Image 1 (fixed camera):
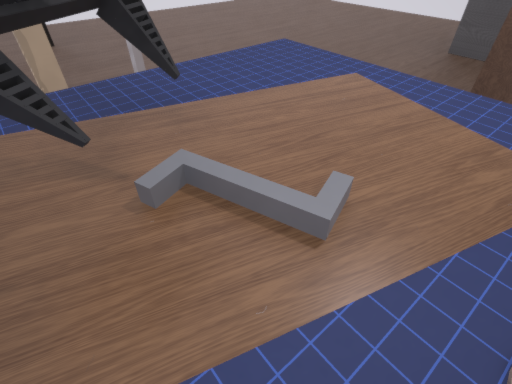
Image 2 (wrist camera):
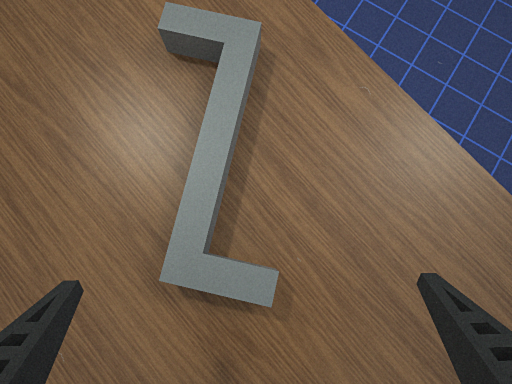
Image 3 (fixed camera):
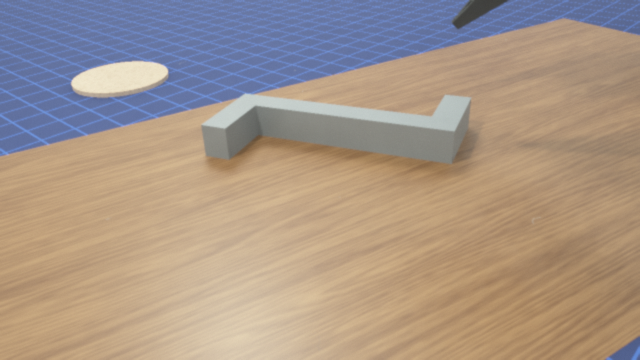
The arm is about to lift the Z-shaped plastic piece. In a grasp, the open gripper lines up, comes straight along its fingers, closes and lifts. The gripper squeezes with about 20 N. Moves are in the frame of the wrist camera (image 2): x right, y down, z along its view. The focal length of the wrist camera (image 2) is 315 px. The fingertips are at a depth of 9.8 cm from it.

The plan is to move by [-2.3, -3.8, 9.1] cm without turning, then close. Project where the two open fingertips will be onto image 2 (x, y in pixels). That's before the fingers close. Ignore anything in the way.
[126, 177] and [302, 174]

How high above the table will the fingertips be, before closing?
0.7 cm

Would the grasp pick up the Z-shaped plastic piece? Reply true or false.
true

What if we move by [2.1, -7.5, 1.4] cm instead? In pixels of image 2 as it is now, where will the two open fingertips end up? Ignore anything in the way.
[164, 61] and [457, 59]

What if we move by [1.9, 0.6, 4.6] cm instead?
[179, 267] and [408, 263]

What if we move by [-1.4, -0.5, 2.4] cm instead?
[79, 253] and [351, 248]

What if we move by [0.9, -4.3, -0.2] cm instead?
[107, 144] and [452, 140]
